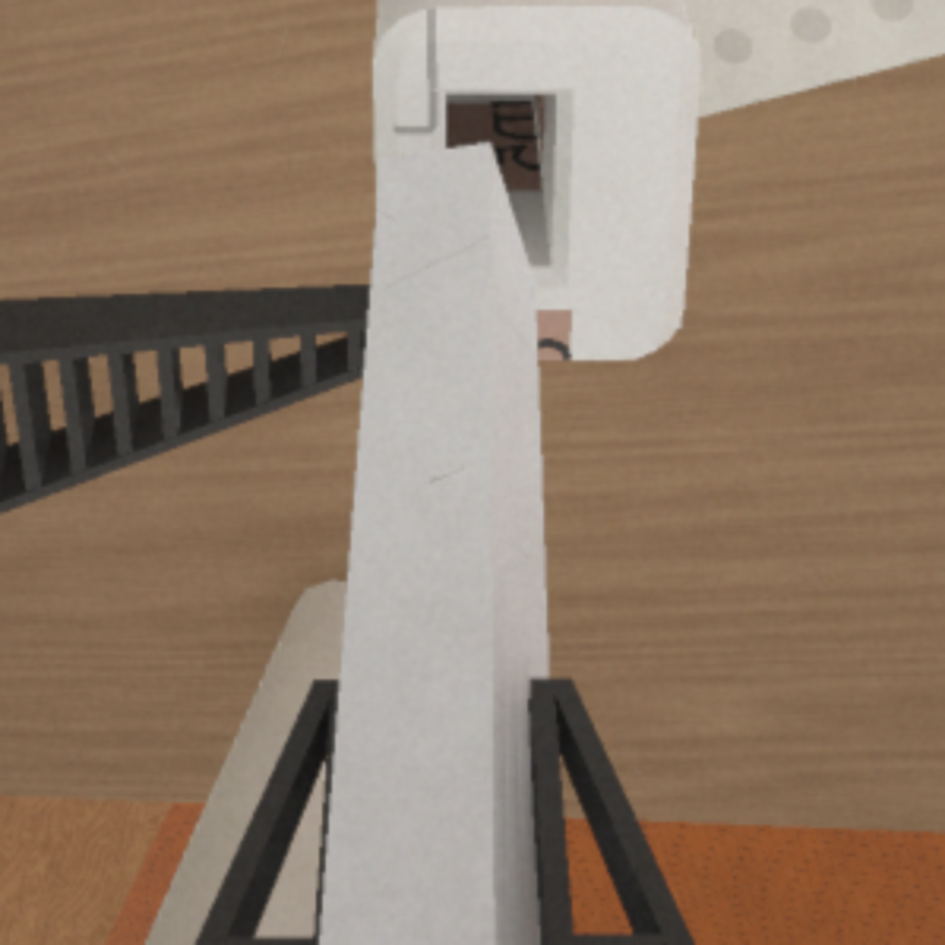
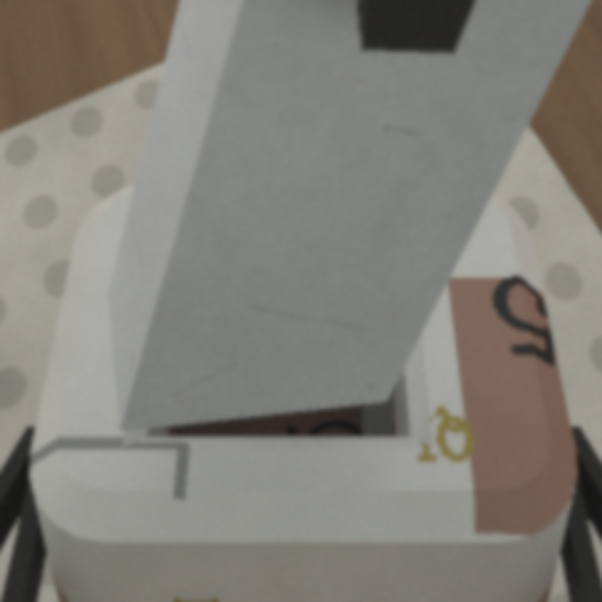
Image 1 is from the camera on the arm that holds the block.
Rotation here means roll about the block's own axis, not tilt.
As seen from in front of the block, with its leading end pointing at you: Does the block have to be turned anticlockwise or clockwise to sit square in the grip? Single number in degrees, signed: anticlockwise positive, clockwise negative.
13.5
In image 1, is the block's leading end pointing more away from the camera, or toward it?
Away
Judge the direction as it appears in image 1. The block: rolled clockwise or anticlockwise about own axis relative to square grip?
Anticlockwise
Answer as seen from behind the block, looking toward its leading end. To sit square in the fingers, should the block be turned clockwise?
Yes
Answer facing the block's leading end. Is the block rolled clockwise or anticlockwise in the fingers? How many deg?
13.5 degrees clockwise
